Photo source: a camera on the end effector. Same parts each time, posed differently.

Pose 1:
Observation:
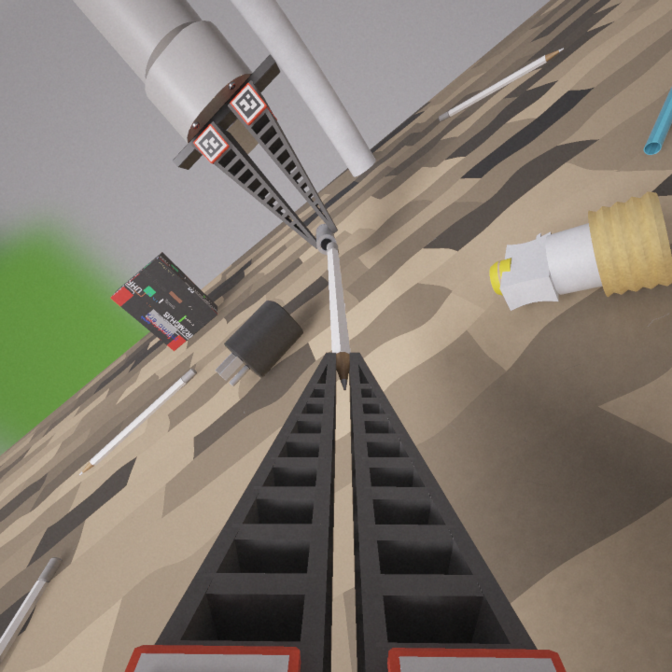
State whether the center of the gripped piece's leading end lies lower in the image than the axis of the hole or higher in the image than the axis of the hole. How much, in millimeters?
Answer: Higher, 0.8 mm
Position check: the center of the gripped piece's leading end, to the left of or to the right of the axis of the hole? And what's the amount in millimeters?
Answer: Right, 3.3 mm
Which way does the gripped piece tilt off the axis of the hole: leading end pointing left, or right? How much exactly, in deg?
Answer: Right, 1°
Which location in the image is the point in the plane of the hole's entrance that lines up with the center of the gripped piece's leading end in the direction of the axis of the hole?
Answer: [331, 243]

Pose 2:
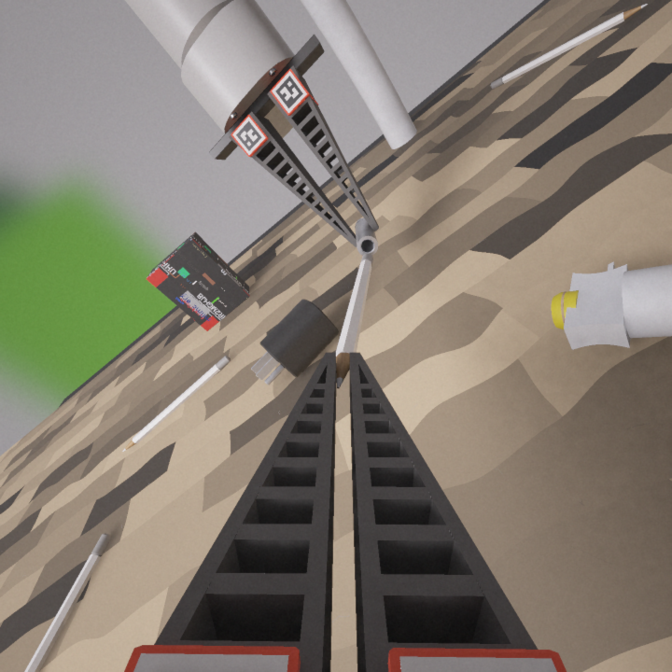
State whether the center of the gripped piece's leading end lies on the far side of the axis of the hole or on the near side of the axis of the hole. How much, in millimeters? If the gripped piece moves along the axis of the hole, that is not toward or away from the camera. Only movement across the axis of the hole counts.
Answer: Far side, 7.9 mm
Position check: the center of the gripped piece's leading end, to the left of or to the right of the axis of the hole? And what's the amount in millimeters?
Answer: Left, 1.5 mm
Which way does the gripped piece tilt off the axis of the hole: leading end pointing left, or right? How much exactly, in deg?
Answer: Right, 7°
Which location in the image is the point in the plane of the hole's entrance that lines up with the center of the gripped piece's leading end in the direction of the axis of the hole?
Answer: [367, 258]

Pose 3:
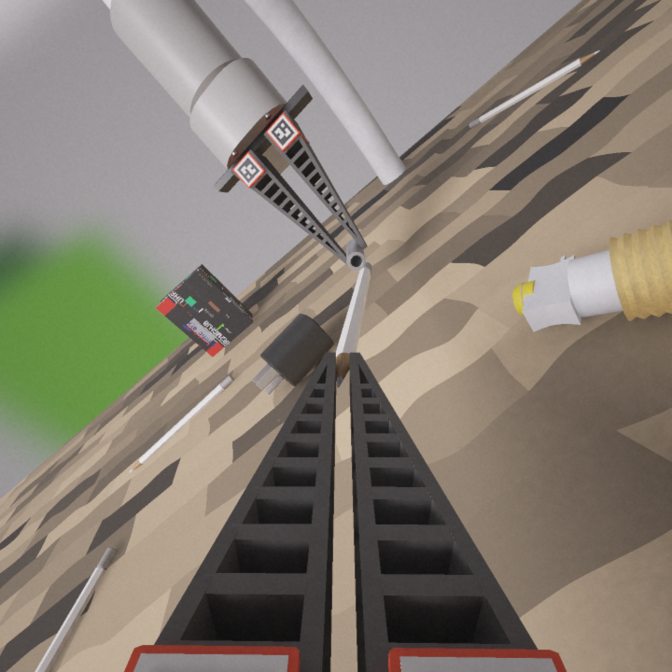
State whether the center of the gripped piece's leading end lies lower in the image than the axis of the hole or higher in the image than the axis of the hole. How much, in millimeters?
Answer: Higher, 0.7 mm
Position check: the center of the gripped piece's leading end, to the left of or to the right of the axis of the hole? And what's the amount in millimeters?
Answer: Right, 6.2 mm
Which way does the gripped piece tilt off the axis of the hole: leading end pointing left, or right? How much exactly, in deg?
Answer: Right, 7°
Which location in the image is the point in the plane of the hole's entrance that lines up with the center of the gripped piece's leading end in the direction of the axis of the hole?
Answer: [365, 260]

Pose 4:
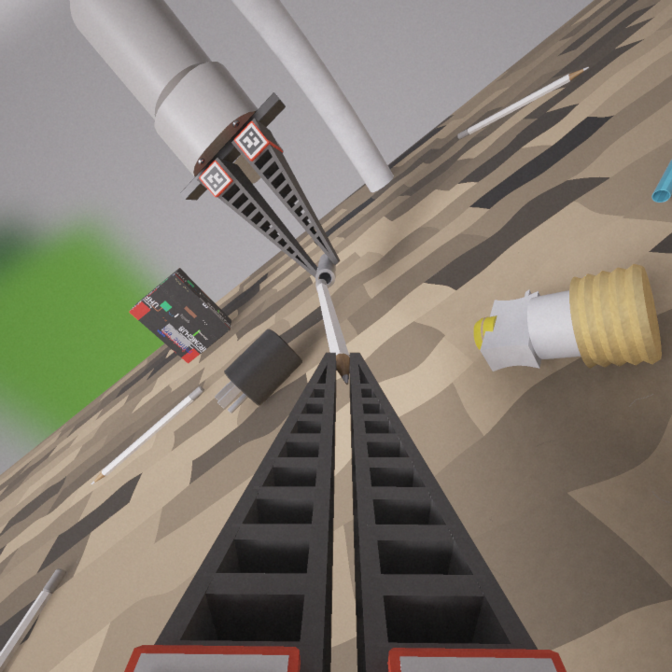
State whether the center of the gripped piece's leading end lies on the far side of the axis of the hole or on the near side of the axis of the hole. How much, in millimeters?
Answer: Far side, 3.3 mm
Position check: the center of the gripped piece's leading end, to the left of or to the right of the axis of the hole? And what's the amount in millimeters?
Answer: Left, 2.2 mm
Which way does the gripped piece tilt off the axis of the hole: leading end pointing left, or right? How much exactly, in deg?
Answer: Left, 5°
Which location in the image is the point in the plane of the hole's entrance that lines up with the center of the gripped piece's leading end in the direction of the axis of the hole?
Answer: [321, 282]

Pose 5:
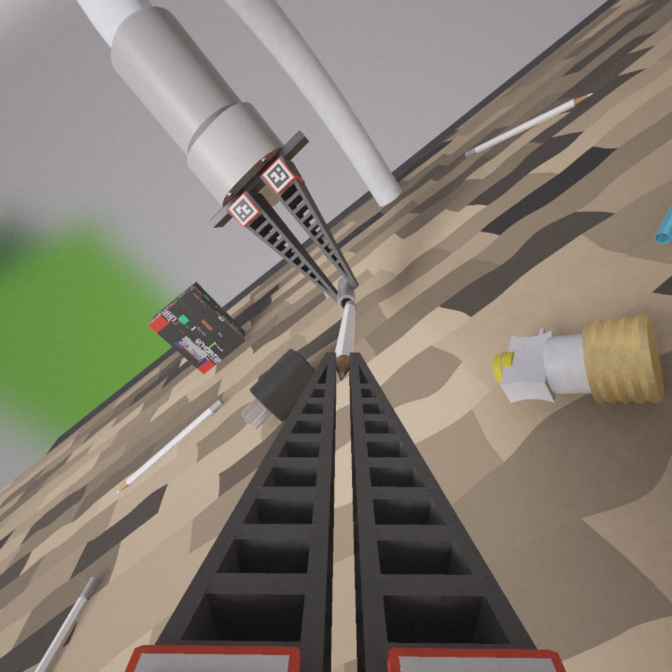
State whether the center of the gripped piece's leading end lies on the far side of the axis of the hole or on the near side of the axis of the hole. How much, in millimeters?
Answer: Near side, 3.0 mm
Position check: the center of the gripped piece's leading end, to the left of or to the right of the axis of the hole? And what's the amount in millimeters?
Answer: Right, 2.8 mm
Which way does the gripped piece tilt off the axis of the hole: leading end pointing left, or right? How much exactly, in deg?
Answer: Right, 2°
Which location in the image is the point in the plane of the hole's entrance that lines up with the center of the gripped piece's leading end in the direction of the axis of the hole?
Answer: [350, 299]

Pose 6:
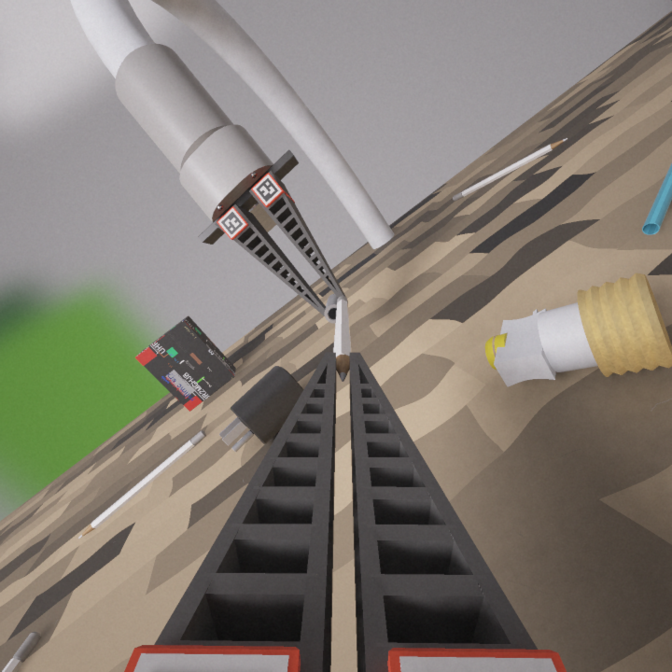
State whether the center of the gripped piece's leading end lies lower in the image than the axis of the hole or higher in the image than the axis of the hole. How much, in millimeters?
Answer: Higher, 9.5 mm
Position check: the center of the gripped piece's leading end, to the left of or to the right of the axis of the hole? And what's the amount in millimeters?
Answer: Right, 6.0 mm
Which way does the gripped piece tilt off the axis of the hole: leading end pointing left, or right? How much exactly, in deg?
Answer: 0°
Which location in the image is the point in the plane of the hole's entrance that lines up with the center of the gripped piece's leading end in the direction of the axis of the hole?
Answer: [342, 300]

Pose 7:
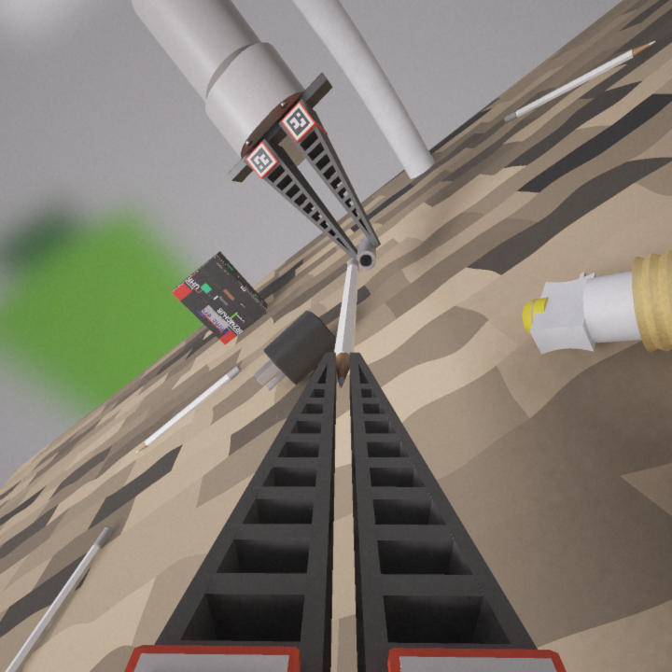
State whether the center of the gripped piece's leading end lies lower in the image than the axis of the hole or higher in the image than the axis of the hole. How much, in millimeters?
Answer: Higher, 0.2 mm
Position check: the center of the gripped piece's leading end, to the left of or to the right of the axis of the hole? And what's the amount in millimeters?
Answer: Left, 8.2 mm
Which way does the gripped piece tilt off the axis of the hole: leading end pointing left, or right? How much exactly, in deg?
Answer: Left, 2°
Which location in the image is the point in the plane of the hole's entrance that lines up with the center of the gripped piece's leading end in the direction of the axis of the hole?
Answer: [354, 260]

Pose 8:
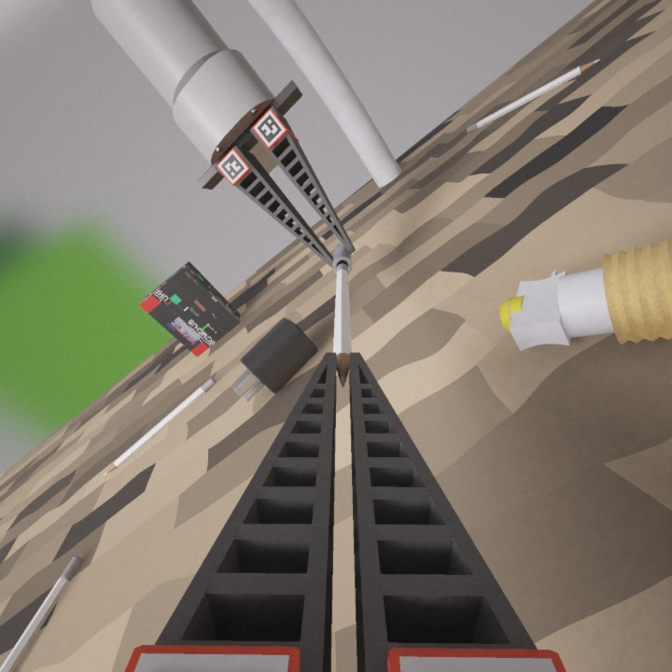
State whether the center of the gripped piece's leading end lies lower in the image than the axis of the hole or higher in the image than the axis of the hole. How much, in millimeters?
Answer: 0.0 mm
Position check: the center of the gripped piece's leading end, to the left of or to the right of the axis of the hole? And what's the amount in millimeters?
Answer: 0.0 mm
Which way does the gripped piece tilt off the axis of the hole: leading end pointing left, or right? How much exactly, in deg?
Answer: 0°
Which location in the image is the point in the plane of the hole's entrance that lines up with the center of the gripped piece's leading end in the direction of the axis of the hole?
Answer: [342, 266]
